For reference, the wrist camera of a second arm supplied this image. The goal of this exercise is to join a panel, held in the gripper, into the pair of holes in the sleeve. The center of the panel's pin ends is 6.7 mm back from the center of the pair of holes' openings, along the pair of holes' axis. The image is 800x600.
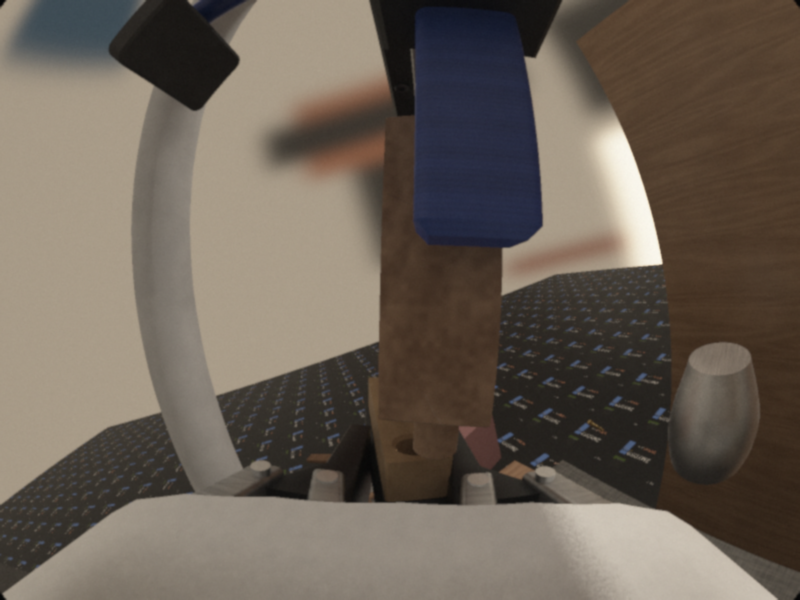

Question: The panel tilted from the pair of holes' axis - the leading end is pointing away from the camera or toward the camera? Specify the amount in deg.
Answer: 0°
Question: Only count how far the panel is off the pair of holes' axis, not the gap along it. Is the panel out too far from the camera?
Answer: No
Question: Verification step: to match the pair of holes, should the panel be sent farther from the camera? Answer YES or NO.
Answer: YES
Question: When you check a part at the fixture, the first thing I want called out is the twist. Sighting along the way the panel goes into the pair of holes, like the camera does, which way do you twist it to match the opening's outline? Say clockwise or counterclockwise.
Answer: counterclockwise
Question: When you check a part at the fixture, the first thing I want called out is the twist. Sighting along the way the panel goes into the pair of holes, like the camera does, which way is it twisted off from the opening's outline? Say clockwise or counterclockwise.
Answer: clockwise
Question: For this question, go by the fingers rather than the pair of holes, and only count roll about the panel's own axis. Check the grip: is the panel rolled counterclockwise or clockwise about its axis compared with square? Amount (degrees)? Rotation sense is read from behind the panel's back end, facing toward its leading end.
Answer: clockwise, 6°
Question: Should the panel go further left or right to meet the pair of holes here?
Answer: left
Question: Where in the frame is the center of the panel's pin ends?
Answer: (441, 405)
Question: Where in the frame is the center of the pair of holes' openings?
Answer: (399, 407)
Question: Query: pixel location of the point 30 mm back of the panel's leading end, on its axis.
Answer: (447, 286)
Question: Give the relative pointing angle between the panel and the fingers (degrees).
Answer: 0°
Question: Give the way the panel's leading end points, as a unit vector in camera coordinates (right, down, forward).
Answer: [-0.02, 1.00, 0.06]
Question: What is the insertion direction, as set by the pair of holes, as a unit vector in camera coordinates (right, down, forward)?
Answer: [-0.02, 1.00, 0.06]
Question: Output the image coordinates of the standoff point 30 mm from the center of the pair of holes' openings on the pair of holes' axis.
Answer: (401, 308)
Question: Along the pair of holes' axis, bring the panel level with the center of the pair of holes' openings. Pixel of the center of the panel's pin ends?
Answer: (439, 428)
